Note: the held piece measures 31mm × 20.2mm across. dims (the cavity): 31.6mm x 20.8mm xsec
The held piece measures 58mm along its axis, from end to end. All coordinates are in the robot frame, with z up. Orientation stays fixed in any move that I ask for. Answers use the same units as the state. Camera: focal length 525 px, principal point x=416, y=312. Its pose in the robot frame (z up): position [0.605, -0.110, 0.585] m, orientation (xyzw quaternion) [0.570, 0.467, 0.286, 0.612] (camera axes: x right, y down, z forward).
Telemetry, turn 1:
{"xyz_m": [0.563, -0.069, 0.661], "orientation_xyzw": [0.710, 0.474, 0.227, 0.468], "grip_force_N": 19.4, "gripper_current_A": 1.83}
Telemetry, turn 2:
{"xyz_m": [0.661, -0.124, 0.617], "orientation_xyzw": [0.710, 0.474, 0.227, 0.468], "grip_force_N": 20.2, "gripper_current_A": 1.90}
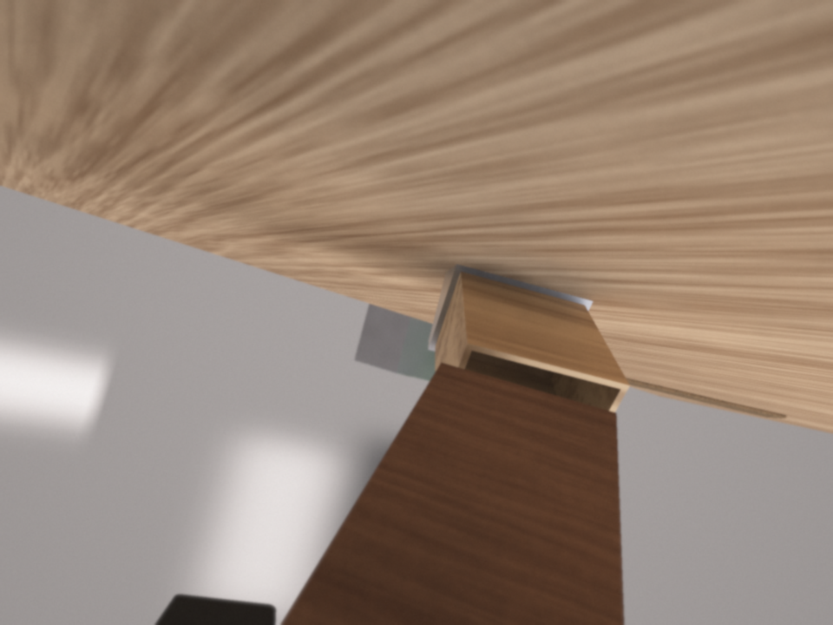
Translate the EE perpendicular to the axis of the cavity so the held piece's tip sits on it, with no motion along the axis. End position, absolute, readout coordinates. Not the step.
[0.665, -0.120, 0.620]

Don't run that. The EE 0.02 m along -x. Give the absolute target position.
[0.641, -0.124, 0.617]

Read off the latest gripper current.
1.90 A
